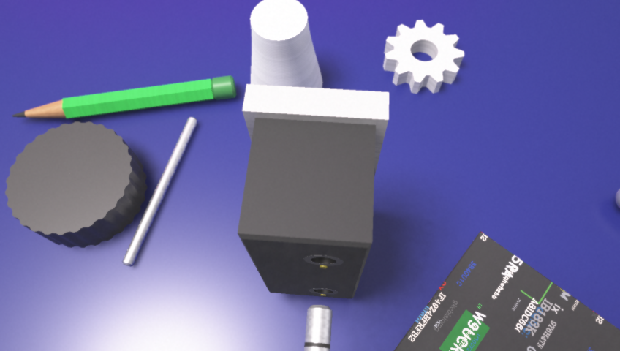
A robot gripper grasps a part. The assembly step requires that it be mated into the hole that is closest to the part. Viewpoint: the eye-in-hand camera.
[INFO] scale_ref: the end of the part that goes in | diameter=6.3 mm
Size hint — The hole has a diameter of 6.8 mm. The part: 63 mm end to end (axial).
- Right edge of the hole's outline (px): [336, 261]
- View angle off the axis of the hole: 76°
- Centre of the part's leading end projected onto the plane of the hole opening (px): [323, 261]
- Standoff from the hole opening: 12 mm
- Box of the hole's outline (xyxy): [310, 257, 336, 263]
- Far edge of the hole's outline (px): [323, 263]
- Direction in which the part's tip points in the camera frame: [0.08, -0.91, 0.41]
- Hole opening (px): [323, 260]
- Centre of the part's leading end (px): [320, 306]
